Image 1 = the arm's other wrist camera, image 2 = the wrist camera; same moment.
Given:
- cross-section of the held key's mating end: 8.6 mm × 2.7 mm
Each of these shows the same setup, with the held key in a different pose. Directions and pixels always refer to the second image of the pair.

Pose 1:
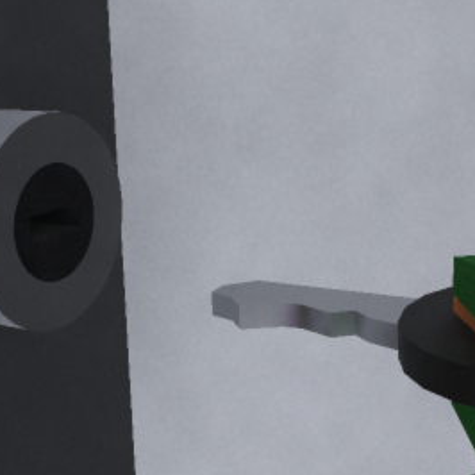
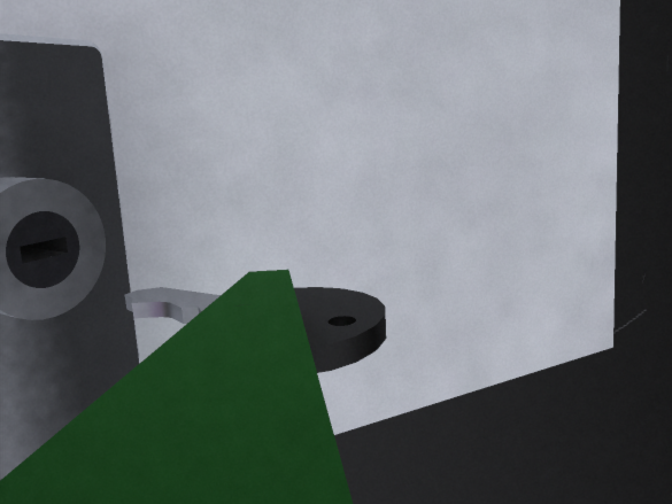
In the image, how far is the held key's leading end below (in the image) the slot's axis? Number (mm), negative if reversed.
+6.2

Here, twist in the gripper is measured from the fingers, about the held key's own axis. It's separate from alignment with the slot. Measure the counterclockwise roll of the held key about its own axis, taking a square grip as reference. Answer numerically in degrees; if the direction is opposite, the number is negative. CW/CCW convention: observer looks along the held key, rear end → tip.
+1

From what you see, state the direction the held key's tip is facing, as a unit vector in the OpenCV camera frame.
[-0.88, -0.07, 0.47]

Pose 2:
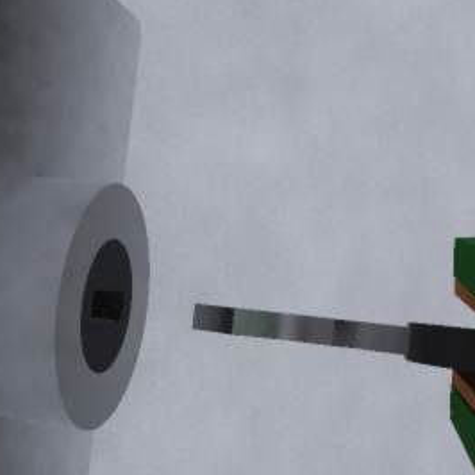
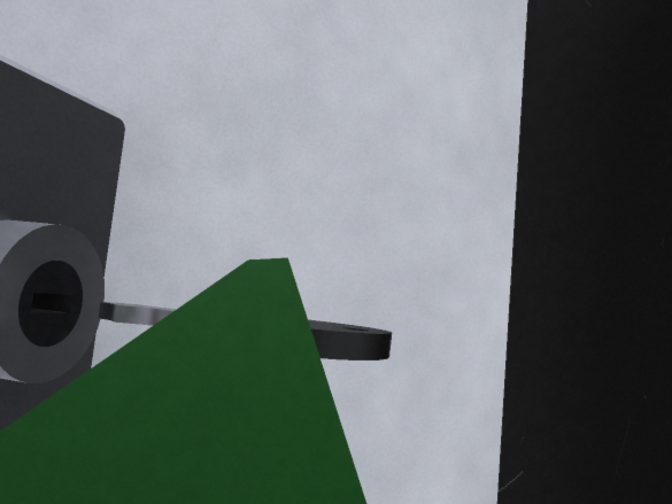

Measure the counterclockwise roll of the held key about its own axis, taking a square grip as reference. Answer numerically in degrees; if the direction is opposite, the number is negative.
-19

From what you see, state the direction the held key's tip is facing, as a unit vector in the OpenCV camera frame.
[-0.96, -0.09, 0.25]

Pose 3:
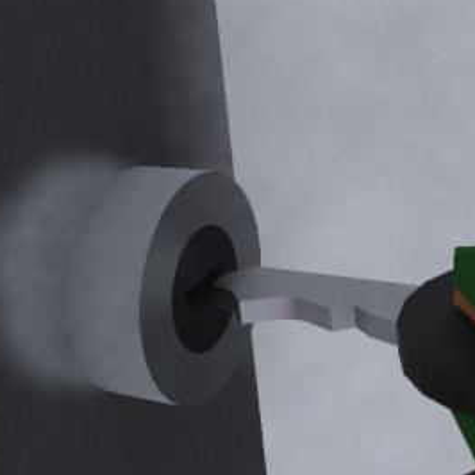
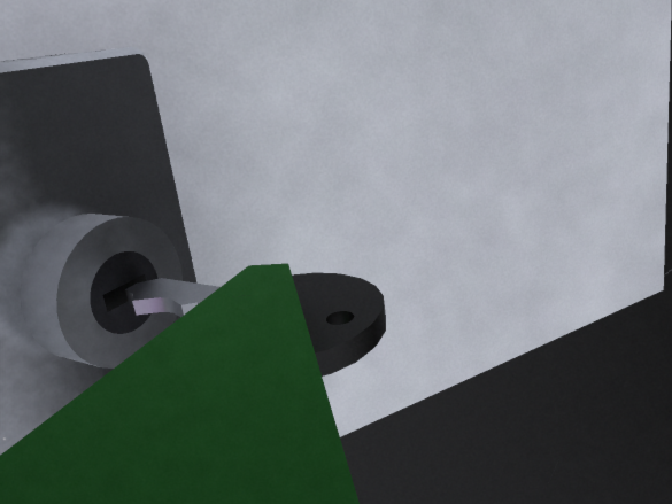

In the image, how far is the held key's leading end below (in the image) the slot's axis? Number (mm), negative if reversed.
-0.1

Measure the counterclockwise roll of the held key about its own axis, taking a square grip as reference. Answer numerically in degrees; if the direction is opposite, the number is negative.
+10

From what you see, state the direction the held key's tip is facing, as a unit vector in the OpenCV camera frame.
[-0.87, -0.09, 0.49]
